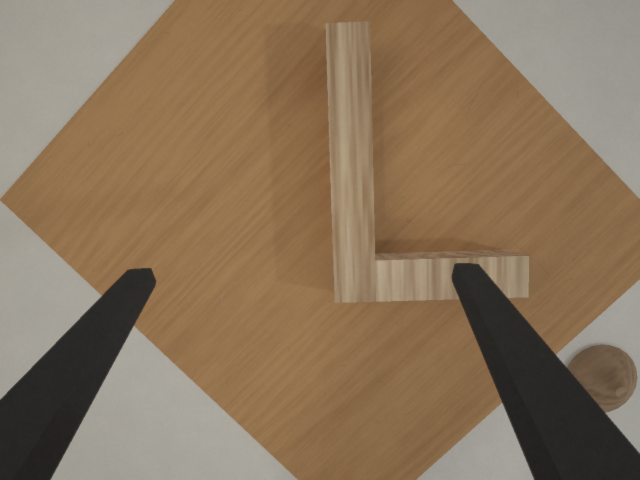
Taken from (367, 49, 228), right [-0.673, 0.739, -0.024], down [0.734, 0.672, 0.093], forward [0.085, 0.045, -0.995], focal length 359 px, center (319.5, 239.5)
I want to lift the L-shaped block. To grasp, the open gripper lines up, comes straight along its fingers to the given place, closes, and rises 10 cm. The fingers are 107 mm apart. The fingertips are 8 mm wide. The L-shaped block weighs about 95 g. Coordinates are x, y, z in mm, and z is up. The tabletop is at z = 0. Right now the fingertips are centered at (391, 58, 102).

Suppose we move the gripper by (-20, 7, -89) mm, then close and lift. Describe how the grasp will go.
It's held firmly, and lifts cleanly.

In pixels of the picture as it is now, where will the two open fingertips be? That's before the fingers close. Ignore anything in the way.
(255, 230) and (433, 226)

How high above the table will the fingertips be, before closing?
13 mm

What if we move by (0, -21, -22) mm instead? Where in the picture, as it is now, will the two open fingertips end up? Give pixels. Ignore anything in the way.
(141, 231) and (397, 226)

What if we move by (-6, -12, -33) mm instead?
(177, 233) and (417, 228)

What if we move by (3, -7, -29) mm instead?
(170, 256) and (414, 252)

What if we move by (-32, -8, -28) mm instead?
(219, 195) and (470, 190)
